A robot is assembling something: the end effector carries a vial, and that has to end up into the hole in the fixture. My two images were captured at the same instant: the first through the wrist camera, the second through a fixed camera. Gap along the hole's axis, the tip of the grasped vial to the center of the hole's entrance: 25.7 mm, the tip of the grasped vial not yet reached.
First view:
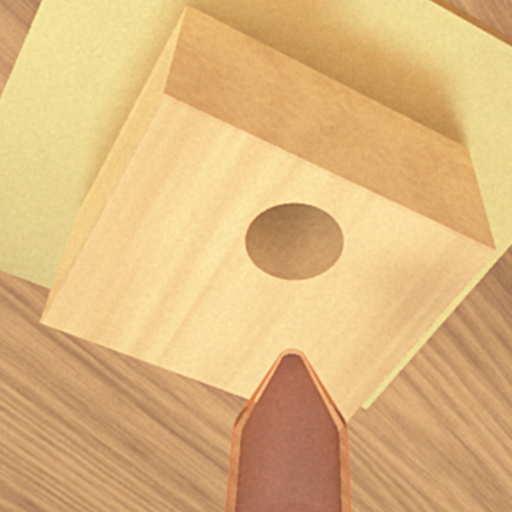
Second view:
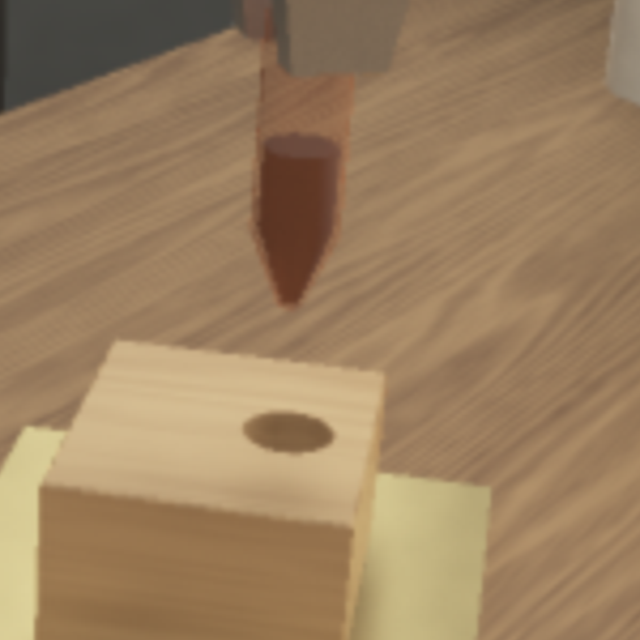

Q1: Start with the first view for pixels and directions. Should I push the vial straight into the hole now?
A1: No. Shift the vial 2.0 mm towards the camera. Then push it straight in.
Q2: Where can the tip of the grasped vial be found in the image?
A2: (292, 357)
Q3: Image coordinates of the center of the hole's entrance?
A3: (294, 242)
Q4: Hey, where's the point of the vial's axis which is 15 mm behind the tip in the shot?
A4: (290, 435)
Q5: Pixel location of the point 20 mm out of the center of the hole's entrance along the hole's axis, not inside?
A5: (293, 322)
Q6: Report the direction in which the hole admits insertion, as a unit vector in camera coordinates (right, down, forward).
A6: [-0.04, -0.58, 0.81]
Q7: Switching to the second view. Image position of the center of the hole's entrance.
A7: (288, 432)
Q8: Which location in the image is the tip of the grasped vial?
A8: (288, 306)
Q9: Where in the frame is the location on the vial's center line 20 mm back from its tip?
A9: (297, 202)
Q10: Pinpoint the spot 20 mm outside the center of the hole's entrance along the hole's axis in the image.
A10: (296, 334)
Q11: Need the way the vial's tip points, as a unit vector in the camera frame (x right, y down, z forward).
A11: [-0.04, 0.91, 0.41]
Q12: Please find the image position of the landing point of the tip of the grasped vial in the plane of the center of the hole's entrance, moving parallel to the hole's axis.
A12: (278, 433)
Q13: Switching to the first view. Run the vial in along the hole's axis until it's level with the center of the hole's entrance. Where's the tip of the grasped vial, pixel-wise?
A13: (294, 251)
